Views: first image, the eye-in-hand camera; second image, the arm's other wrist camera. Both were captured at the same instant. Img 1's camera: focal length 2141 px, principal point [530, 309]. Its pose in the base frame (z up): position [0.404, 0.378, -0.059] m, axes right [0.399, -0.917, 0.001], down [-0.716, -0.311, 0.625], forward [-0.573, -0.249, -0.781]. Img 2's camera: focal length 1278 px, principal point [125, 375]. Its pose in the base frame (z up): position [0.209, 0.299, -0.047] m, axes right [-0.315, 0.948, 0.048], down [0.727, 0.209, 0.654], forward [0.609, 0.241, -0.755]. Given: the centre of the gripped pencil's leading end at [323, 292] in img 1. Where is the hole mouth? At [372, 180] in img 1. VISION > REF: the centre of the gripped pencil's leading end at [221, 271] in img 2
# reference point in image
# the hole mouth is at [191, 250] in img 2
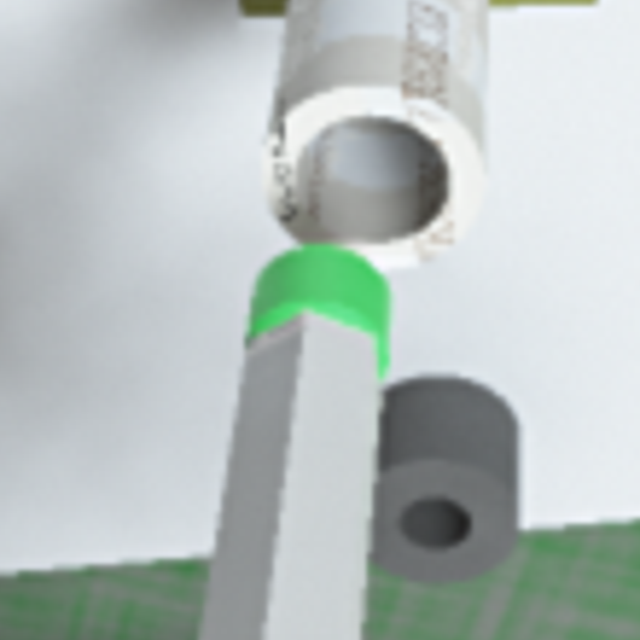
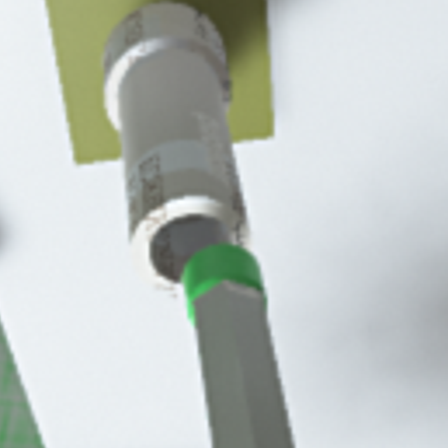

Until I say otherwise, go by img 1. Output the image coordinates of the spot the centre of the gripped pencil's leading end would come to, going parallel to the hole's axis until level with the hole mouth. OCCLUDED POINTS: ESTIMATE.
[333, 213]
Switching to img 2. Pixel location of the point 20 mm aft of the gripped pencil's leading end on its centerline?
[237, 365]
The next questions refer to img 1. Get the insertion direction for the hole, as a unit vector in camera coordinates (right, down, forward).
[0.00, -0.62, 0.78]
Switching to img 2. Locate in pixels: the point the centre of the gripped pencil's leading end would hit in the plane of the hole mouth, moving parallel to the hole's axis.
[213, 229]
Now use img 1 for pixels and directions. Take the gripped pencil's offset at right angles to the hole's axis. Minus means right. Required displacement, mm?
-2.9 mm
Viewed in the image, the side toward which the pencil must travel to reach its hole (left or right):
Right
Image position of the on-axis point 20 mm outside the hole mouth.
[357, 338]
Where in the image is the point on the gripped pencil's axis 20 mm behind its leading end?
[302, 467]
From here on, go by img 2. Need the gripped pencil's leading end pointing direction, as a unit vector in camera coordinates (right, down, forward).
[-0.05, -0.65, 0.76]
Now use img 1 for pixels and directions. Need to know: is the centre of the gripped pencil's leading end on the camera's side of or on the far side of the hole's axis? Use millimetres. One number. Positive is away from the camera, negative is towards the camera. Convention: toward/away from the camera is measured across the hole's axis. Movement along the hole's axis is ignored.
3.7
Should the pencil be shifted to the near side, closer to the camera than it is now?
Yes
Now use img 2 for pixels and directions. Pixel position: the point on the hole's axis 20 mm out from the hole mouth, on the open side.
[204, 336]
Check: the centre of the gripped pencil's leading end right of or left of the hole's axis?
right
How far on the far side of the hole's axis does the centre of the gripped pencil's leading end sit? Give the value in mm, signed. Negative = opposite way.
-3.0
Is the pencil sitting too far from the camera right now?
No
